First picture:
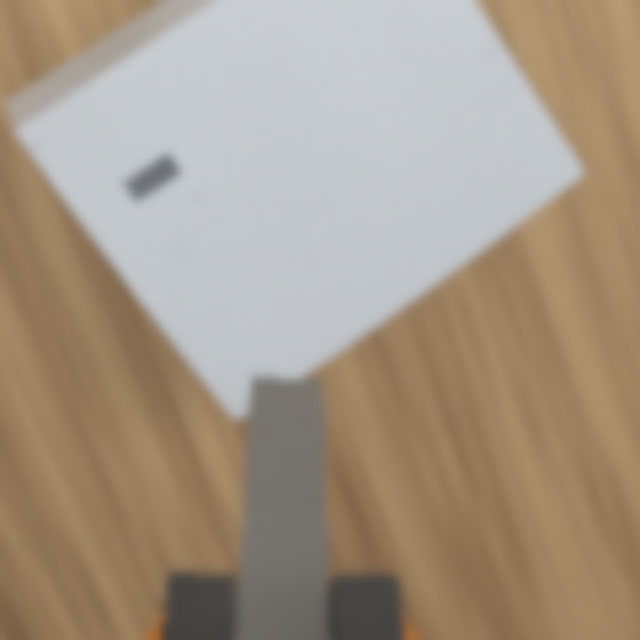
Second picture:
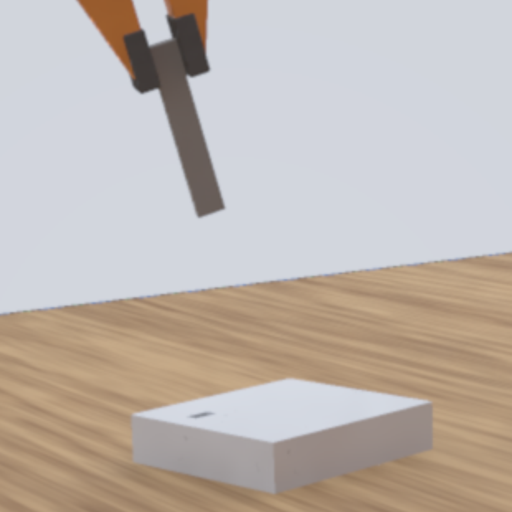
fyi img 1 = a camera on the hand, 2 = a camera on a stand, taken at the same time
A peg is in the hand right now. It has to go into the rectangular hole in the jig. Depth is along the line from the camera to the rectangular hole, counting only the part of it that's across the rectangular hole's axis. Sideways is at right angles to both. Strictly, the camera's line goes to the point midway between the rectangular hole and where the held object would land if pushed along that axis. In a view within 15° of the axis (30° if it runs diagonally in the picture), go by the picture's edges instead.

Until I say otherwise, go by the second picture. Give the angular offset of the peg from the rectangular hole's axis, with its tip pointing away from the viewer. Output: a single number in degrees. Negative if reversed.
10
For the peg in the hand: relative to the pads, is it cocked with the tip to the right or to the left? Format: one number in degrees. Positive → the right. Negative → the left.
0
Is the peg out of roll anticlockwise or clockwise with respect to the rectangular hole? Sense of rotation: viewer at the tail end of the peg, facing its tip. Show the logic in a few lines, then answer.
Across its tip, its midline runs from (197, 216) to (224, 207)
Matched to the rectangular hole, that would run from (201, 217) to (220, 206)
So it's rolled about 32° clockwise
Answer: Clockwise
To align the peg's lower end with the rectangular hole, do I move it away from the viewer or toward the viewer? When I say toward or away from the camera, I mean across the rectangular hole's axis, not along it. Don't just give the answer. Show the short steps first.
The second picture: tip at (210, 212), rectangular hole at (201, 415)
The first picture: tip at (286, 391), rectangular hole at (152, 178)
Let g be the gap along the axis, d the offset away from the second picture's camera, and s the offset to the right in the second picture
s ≈ 5.3 mm
In the second picture it looks 60.3 mm out along the axis: 0.98 g + 0.21 d = 60.3
In the first picture it looks 30.5 mm out along the axis: 0.37 g - 0.74 d + 0.57 s = 30.5
Solving: g = 62.8 mm, d = -5.8 mm
Answer: Away
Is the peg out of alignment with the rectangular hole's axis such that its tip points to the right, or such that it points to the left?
Right
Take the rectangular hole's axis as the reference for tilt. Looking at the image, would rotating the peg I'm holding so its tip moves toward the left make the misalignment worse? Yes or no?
No
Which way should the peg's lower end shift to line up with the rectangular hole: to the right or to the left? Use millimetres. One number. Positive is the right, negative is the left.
-5.3
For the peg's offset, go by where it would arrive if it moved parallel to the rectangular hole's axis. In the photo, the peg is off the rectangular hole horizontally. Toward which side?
The right side
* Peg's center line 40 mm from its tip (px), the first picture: (283, 605)
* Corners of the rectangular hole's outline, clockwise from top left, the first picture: (120, 182), (168, 152), (183, 173), (136, 203)
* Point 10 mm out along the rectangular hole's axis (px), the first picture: (164, 199)
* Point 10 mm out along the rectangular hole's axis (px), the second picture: (200, 383)
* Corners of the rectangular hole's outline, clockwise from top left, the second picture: (186, 416), (207, 411), (216, 413), (195, 418)
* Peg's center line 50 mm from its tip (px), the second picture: (163, 50)
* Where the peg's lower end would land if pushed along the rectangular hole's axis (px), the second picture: (218, 418)
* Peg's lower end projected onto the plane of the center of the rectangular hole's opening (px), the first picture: (179, 218)
